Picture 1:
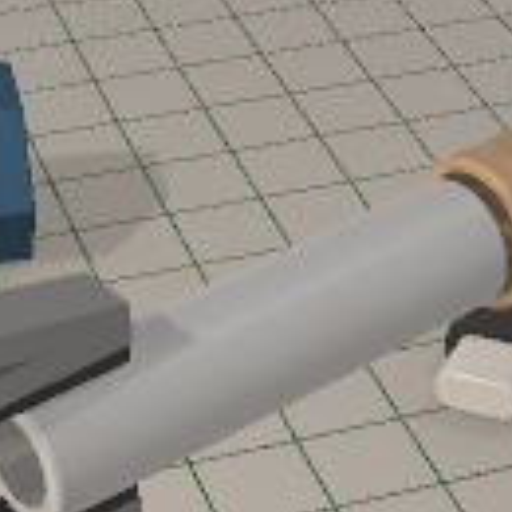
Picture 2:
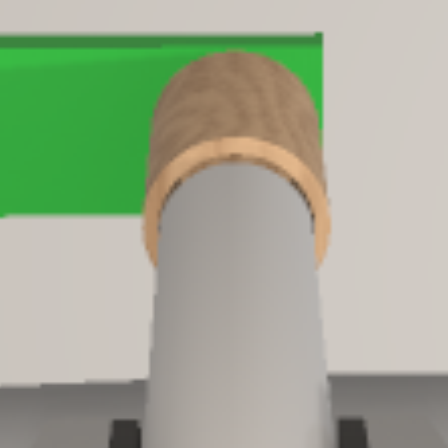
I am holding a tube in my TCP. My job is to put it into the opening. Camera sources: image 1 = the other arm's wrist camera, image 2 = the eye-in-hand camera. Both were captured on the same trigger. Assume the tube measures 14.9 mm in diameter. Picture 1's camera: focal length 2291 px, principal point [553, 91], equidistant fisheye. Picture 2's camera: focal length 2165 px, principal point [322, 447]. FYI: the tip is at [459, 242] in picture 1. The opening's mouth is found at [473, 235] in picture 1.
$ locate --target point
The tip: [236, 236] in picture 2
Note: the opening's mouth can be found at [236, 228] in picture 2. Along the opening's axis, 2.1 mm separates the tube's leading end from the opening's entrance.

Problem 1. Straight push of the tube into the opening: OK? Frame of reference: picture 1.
Yes. It's lined up and straight, so push it straight in.
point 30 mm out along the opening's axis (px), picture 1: [267, 336]
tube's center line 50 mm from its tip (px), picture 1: [96, 420]
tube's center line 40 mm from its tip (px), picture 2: [238, 423]
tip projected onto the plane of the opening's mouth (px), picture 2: [236, 228]
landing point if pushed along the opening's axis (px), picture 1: [473, 235]
